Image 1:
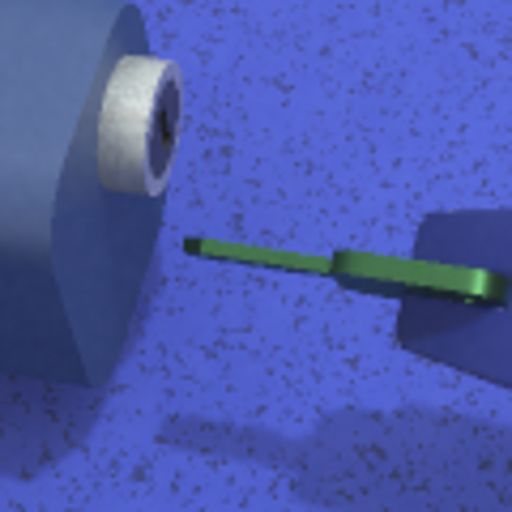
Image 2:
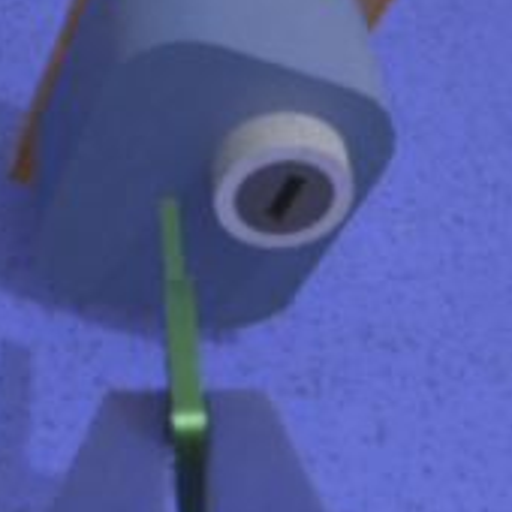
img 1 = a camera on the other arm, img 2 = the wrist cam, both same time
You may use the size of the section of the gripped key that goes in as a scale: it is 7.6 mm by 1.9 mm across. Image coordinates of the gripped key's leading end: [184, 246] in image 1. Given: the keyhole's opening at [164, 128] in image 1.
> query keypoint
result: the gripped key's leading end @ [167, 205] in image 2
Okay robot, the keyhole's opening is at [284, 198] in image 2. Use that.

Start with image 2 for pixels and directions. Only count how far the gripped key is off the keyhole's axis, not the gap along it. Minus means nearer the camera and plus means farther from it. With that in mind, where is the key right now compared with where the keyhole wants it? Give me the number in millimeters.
-8.7 mm
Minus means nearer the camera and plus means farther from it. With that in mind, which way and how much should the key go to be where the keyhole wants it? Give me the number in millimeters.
+8.7 mm
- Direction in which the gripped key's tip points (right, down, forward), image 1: [-0.98, -0.14, 0.13]
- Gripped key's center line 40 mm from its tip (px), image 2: [189, 478]
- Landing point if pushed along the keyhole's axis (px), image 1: [128, 237]
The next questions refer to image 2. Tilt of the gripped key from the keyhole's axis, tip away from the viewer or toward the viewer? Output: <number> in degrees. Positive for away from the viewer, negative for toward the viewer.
0
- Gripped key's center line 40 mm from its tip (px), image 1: [493, 294]
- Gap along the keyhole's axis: 7.5 mm
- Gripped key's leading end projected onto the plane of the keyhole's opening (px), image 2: [164, 164]
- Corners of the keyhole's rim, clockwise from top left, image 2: [289, 173], [307, 179], [279, 222], [261, 217]
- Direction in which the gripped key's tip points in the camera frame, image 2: [-0.09, -0.77, 0.63]
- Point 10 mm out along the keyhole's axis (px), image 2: [293, 252]
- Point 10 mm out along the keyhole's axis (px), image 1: [236, 139]
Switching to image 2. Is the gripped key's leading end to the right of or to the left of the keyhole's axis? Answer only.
Left
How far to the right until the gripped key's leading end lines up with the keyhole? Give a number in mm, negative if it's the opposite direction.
15.0
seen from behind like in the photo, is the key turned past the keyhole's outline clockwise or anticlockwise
anticlockwise
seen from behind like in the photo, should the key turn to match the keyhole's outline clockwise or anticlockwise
clockwise
